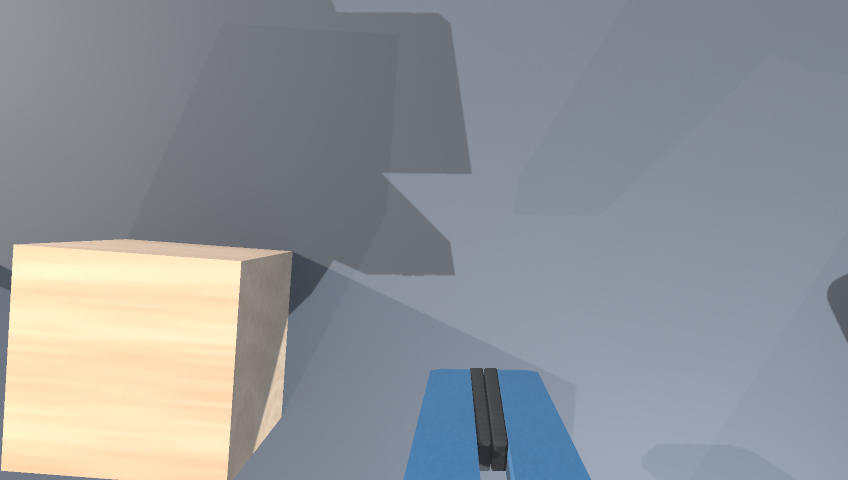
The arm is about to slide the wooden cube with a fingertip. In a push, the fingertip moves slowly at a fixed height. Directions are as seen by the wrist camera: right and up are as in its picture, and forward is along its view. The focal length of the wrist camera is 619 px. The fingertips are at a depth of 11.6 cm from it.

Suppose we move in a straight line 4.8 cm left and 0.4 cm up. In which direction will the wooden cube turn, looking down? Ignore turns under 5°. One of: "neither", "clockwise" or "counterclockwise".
neither

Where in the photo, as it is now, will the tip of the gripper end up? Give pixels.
(227, 359)
